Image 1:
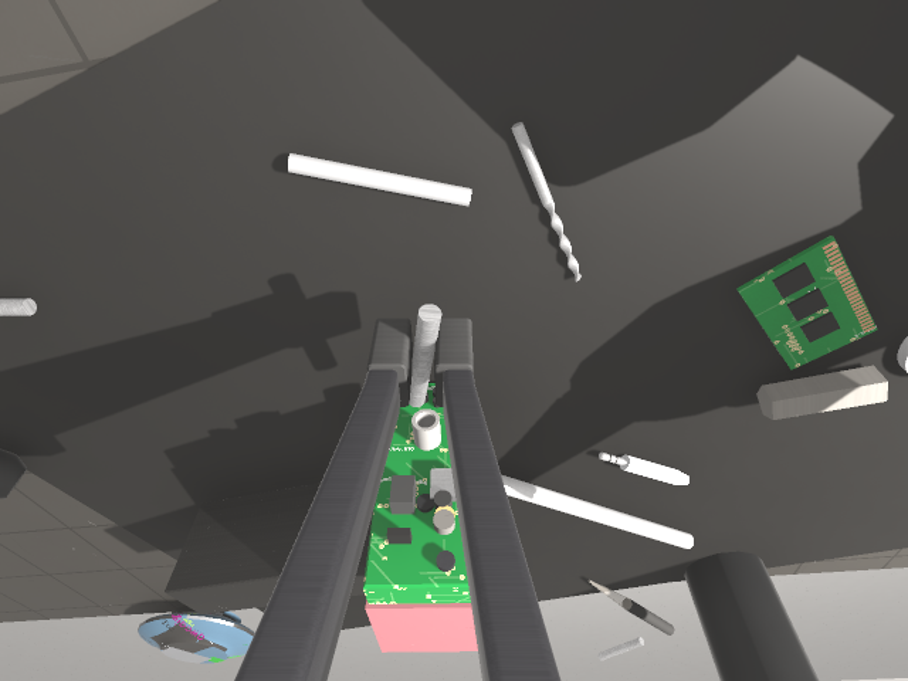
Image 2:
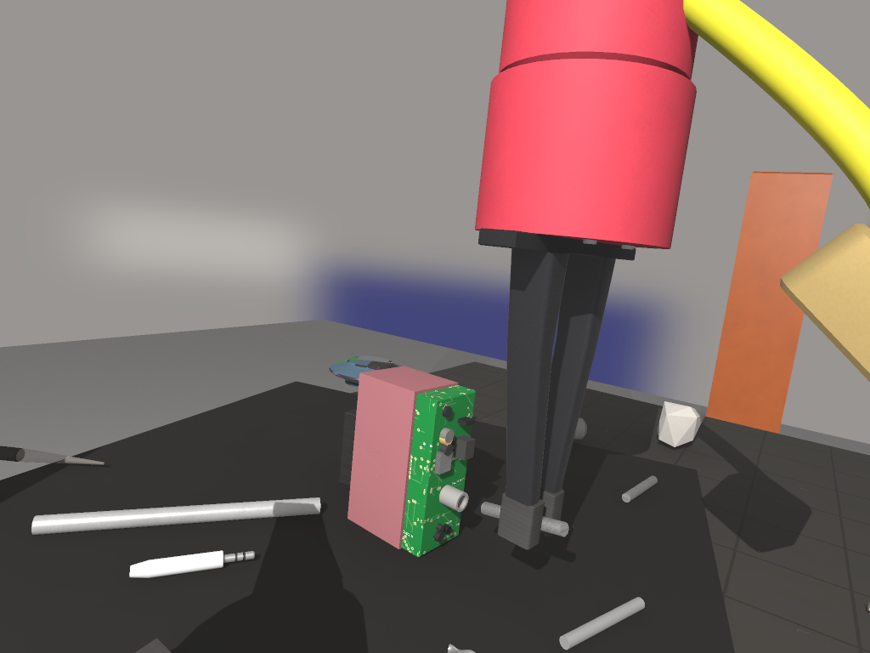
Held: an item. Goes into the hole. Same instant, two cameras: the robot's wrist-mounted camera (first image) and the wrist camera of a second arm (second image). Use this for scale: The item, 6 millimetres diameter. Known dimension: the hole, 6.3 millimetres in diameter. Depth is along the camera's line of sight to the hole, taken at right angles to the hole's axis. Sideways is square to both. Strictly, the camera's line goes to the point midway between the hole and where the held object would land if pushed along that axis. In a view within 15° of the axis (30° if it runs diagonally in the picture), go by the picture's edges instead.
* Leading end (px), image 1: (416, 399)
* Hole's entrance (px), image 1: (425, 419)
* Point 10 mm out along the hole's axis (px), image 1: (423, 400)
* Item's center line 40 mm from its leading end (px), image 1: (427, 329)
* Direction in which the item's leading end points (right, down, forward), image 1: [-0.14, 0.56, 0.82]
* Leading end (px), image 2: (485, 508)
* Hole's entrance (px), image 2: (462, 502)
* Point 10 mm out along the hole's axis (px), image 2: (478, 510)
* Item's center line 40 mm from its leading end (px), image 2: (550, 525)
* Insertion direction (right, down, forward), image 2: [-0.76, -0.18, 0.63]
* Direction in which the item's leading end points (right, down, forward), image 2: [-0.64, 0.06, 0.77]
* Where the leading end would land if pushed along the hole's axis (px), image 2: (465, 498)
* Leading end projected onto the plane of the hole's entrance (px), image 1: (418, 422)
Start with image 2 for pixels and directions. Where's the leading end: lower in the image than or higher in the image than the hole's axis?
Higher
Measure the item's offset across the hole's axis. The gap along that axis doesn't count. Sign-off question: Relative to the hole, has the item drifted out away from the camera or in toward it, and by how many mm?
Out away from the camera, 1 mm
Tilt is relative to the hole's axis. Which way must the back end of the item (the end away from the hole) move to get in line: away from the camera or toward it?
Away from the camera
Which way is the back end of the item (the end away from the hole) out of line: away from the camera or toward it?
Toward it
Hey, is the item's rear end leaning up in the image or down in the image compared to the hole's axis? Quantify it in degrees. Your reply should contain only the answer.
Up, 7 deg
